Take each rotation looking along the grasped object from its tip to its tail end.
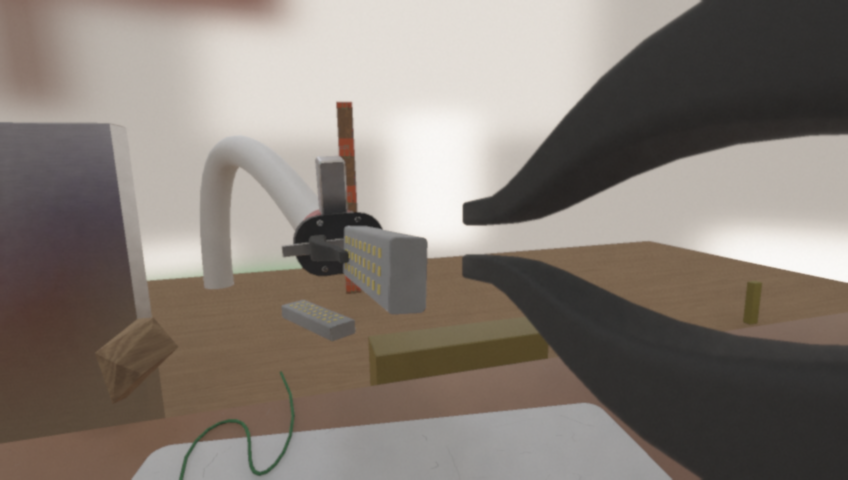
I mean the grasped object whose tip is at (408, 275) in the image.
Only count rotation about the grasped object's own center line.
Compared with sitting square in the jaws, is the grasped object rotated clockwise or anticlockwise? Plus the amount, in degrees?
Clockwise, 7°
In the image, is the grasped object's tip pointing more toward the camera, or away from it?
Toward
